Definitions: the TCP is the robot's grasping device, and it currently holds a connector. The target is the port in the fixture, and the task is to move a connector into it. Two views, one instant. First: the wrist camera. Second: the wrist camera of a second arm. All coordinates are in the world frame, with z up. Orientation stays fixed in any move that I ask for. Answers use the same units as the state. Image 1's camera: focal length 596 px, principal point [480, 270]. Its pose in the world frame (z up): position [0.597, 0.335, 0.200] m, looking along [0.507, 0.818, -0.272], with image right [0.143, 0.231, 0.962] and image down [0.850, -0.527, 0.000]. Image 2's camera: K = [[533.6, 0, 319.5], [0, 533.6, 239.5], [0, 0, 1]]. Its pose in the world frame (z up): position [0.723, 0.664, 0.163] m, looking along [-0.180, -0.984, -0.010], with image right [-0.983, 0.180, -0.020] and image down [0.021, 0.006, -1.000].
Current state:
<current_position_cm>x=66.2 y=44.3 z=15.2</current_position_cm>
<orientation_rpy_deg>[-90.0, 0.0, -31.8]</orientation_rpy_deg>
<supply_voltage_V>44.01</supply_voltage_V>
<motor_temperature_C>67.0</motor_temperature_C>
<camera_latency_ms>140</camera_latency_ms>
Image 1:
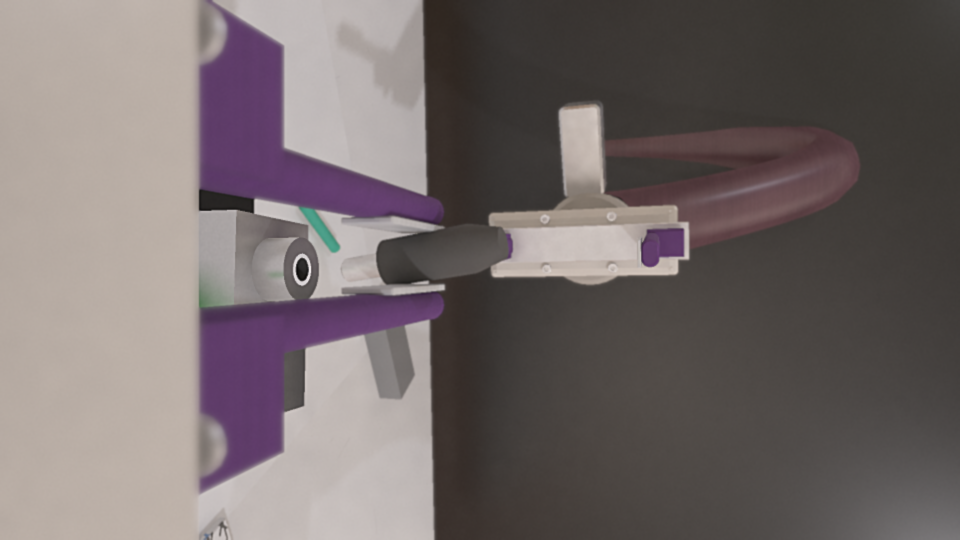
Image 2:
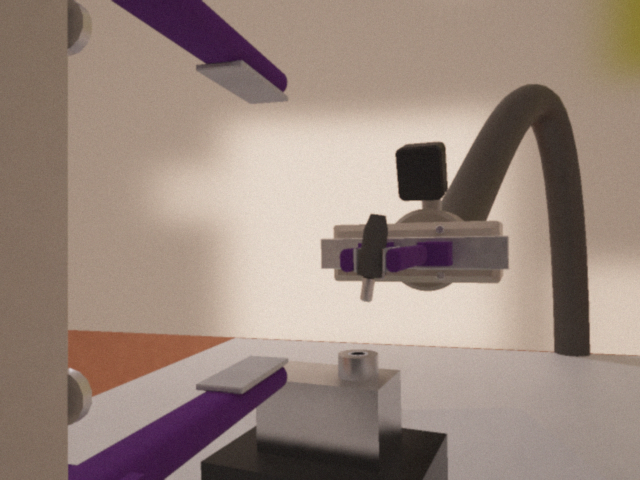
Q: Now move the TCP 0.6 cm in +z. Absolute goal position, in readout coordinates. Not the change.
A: x=66.2 y=44.3 z=15.8
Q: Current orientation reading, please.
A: [-90.0, 0.0, -31.8]
